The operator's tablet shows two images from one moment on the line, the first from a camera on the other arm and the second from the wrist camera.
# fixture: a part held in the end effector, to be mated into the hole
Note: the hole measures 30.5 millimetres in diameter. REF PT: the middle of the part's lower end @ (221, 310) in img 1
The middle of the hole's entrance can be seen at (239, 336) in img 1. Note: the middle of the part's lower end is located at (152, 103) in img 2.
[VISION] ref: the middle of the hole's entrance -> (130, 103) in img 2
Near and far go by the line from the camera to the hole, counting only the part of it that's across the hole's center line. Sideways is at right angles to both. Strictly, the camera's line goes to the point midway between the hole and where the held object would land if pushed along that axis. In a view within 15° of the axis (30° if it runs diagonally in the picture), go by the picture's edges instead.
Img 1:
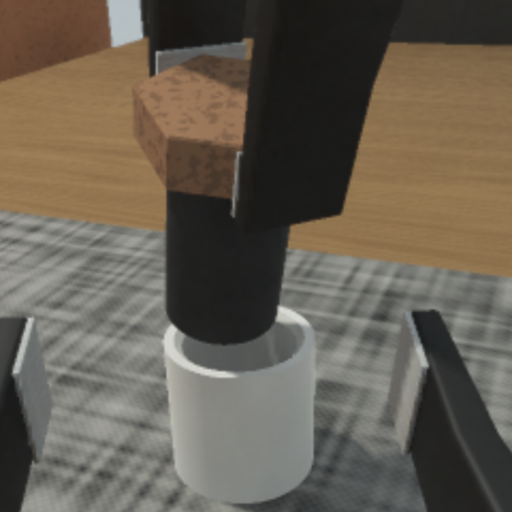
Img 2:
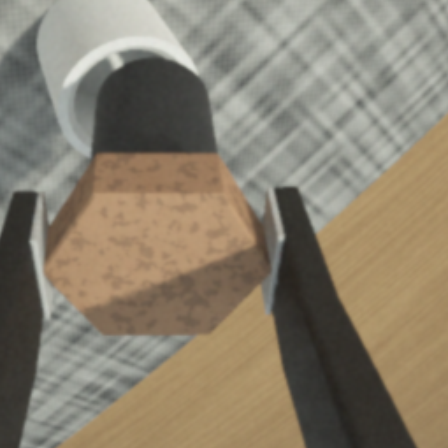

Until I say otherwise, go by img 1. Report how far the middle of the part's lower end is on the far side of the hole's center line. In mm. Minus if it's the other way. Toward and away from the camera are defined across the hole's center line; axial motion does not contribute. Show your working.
Img 1: tip at (221, 310), hole at (239, 336)
Img 2: tip at (152, 103), hole at (130, 103)
Let g be the gap along the axis, d the offset away from img 1's camera, and s the offset to the right in img 1
s ≈ -4.4 mm
In img 1 it looks 7.0 mm out along the axis: 0.86 g + 0.5 d + 0.01 s = 7.0
In img 2 it looks 5.1 mm across the axis (right is positive): 0.73 d - 0.68 s = 5.1
Solving: g = 6.5 mm, d = 2.9 mm
Answer: 2.9

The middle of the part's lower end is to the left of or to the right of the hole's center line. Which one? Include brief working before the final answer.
Tip at (221, 310), hole at (239, 336)
Gap along the axis ≈ 6.4 mm
Pushed straight in, it lands at (222, 331)
Its miss has a component of 16.5 px to the left
Scale that way ≈ 3.78 px/mm
Offset = 16.5 / 3.78 = 4.4 mm
Answer: left

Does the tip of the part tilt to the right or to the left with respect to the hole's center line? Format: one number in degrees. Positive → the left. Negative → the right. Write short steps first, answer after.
Tip at (221, 310)
50 mm back along its center line: (234, 141)
If it were straight, that would be at (211, 120)
The difference has a component of 22.0 px to the right
At about 4.45 px/mm, that's 22.0 / 4.45 = 4.9 mm
Its back end leans asin(4.9 / 50) = 6° that way, so its tip points to the left
Answer: 6

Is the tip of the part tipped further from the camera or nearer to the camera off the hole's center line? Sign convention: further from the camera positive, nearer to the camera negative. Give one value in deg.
14
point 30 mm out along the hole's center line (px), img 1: (234, 230)
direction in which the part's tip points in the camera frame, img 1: [-0.07, 0.75, 0.66]
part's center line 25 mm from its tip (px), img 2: (154, 161)
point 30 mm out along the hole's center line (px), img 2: (163, 168)
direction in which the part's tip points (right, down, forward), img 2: [-0.03, -0.62, 0.79]
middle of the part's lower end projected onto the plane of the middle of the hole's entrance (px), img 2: (146, 91)
